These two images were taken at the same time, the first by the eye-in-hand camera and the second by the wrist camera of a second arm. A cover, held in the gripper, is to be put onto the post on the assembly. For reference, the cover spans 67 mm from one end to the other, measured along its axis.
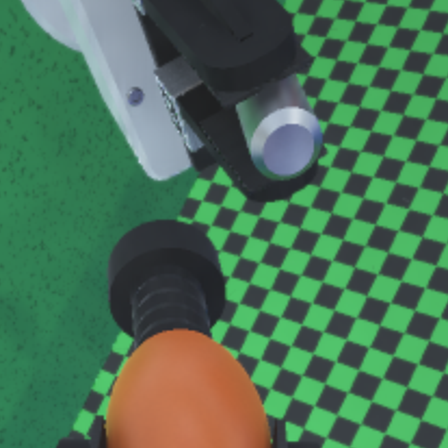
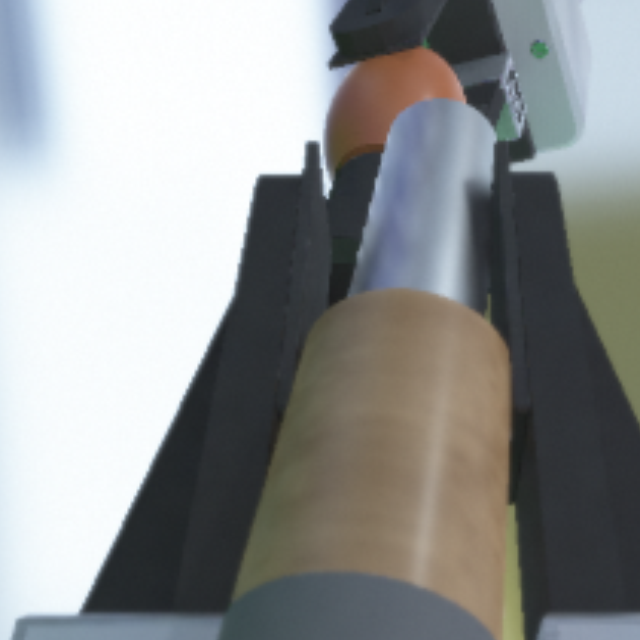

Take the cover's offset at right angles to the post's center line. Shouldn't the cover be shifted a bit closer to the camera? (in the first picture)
Yes
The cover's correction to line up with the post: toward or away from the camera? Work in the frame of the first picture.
Toward
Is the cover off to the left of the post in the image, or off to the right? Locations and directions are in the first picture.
It's off to the left.
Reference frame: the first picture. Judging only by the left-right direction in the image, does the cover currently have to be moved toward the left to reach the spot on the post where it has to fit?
No
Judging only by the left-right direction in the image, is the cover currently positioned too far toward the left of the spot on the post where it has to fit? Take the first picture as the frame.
Yes
